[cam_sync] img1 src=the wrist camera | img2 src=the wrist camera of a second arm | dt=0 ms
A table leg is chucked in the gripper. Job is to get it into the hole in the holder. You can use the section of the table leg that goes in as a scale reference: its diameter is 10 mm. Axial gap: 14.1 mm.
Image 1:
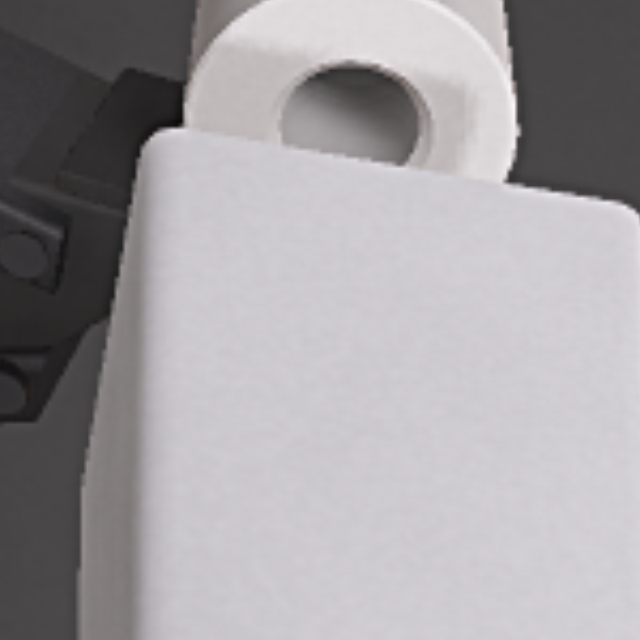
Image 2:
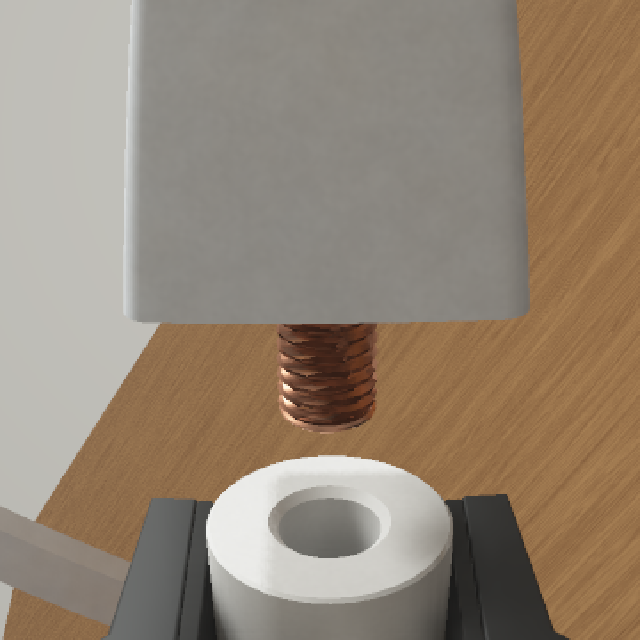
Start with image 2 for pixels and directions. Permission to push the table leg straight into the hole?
Yes. It's lined up and straight, so guide it straight in.
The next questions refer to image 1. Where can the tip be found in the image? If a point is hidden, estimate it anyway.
(351, 230)
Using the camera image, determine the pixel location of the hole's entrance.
(350, 133)
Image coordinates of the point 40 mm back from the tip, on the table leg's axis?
(352, 595)
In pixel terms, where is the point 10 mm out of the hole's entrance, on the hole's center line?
(349, 201)
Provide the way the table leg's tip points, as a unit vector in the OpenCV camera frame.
[-0.03, -0.40, 0.92]
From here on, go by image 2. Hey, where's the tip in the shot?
(327, 409)
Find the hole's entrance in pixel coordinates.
(329, 520)
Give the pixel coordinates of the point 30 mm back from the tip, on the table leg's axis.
(325, 118)
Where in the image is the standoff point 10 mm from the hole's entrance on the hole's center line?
(328, 443)
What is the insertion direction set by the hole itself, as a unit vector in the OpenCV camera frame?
[0.01, 0.97, 0.23]
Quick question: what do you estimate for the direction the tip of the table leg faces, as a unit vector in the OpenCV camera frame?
[0.01, 0.97, 0.23]
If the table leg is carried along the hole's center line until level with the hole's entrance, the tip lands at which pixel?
(329, 519)
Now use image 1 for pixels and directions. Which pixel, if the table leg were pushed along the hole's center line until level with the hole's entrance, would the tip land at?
(352, 133)
